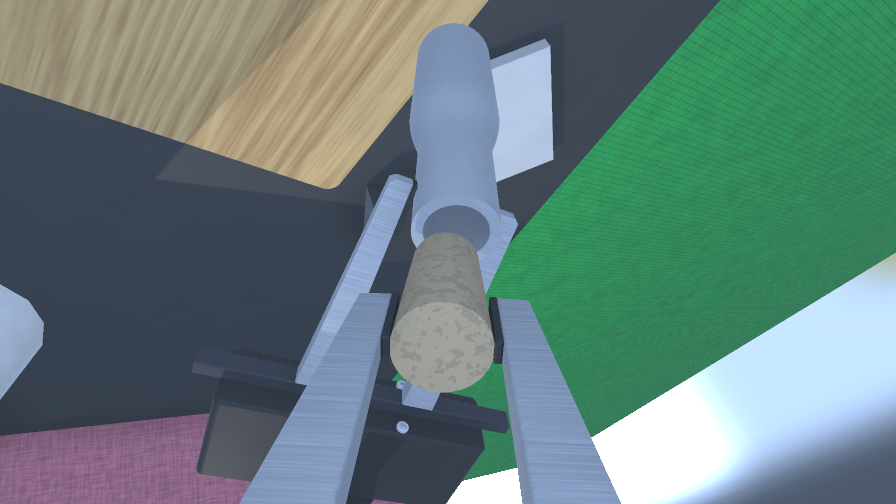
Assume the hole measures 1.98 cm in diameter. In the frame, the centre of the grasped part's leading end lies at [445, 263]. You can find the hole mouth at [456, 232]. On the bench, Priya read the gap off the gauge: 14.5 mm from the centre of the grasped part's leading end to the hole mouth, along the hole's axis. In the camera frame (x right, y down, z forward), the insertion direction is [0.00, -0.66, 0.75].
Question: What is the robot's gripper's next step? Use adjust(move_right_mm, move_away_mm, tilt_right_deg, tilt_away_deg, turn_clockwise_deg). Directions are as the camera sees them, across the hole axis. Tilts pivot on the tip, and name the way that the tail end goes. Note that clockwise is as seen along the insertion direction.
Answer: adjust(3.0, 1.1, 1, 20, 0)
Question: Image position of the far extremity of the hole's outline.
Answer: [456, 257]
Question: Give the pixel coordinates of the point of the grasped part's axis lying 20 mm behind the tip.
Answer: [444, 297]
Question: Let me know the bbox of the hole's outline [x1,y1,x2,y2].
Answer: [422, 205, 490, 257]
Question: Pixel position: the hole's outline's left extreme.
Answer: [422, 232]
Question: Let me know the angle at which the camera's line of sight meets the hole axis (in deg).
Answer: 39
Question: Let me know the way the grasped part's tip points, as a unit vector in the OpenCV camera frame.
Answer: [0.01, -0.37, 0.93]
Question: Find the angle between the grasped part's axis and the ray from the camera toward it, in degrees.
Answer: 23
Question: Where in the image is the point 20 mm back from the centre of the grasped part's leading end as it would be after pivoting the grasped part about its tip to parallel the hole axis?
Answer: [445, 320]
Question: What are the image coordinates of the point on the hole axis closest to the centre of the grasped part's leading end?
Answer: [456, 266]
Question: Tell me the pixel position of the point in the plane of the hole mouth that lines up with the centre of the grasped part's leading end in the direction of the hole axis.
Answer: [446, 229]
